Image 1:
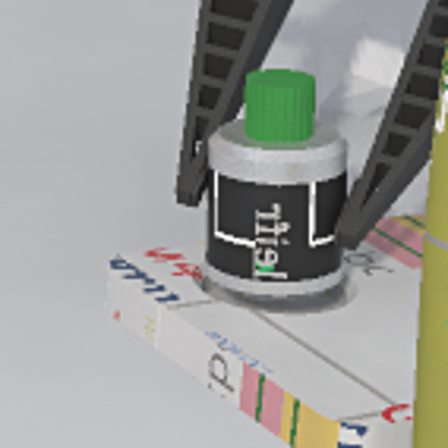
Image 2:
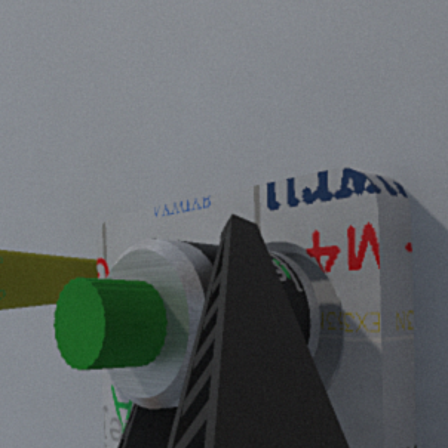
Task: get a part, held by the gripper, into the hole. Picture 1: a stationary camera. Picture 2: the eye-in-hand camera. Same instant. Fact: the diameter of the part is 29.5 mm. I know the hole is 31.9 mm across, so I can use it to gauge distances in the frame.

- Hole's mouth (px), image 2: (276, 328)
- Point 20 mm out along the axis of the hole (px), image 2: (201, 334)
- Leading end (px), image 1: (273, 280)
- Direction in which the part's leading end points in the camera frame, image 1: [-0.02, 0.93, 0.37]
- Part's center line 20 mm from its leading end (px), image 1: (276, 192)
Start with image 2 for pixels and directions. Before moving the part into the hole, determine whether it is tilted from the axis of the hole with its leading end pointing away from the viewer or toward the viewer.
Away
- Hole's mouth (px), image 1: (275, 282)
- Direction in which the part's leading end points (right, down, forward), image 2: [0.69, -0.01, 0.72]
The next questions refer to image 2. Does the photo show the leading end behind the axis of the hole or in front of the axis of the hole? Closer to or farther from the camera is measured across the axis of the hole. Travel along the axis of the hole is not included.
Behind
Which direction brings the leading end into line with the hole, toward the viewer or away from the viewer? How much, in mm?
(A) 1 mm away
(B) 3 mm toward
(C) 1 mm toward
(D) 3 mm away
C
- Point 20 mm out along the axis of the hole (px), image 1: (284, 195)
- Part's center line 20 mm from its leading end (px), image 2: (197, 323)
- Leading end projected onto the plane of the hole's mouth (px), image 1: (273, 284)
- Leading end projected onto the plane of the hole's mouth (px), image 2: (272, 322)
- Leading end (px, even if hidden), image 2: (268, 323)
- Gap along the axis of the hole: 1 mm
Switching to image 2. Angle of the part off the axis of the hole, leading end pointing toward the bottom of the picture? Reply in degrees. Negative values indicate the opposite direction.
2.3
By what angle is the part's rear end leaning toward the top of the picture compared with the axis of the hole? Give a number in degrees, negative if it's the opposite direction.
2.3
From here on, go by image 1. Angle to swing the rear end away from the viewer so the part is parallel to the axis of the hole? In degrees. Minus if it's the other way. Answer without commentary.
-1.2
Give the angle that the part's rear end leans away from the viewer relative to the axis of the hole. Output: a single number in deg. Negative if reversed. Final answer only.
1.2
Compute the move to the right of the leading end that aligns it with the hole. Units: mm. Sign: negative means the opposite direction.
0
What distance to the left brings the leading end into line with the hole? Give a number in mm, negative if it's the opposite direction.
0
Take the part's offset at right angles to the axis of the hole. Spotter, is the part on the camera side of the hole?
Yes
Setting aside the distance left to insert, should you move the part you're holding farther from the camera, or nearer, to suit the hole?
Farther
